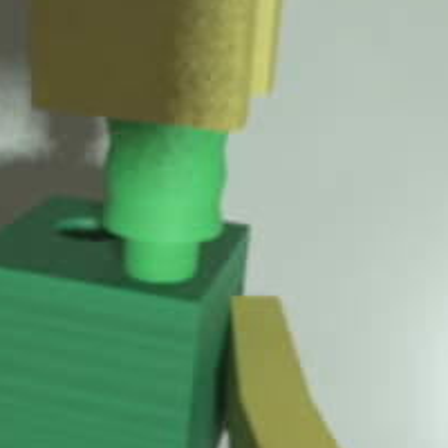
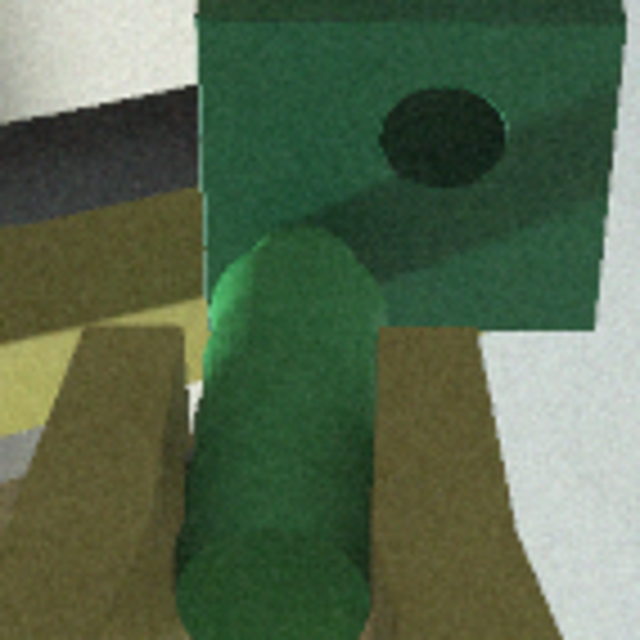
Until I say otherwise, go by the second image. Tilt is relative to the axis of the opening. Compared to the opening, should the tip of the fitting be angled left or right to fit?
Left.
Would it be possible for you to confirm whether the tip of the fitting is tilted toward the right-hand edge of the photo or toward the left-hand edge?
It is tilted toward the right-hand edge.
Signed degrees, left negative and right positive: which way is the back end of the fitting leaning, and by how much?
-1.9°
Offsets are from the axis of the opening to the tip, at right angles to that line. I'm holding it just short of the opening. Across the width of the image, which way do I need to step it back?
To the right.
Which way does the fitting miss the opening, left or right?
left
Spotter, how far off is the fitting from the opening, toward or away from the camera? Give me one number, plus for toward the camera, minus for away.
-13 mm
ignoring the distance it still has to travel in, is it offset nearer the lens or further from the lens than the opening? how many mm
further from the lens, 13 mm
